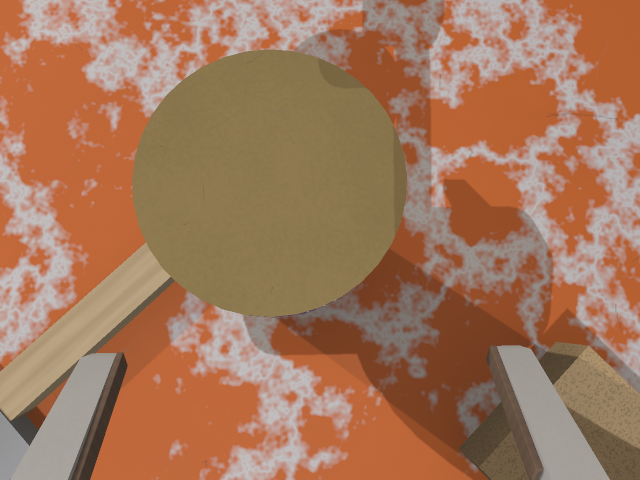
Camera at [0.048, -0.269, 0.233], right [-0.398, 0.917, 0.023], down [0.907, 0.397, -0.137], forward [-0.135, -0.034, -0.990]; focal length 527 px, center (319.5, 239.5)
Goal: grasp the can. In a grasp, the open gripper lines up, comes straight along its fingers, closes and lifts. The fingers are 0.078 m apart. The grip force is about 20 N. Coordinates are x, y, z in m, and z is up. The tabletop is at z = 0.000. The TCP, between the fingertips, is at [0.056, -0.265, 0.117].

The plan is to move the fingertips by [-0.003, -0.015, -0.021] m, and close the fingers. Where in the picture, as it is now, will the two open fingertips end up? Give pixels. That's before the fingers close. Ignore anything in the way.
[106, 317] and [410, 312]

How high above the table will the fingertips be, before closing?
0.096 m

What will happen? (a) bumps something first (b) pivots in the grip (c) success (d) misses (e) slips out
e

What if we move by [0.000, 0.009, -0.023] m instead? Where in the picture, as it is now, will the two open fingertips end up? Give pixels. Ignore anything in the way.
[187, 364] and [487, 358]

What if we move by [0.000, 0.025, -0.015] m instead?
[242, 395] and [563, 389]

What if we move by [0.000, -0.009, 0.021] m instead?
[41, 348] and [480, 340]

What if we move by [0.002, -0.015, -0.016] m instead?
[89, 336] and [406, 331]

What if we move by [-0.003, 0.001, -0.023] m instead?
[163, 341] and [464, 335]

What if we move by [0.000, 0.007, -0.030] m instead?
[189, 360] and [475, 354]
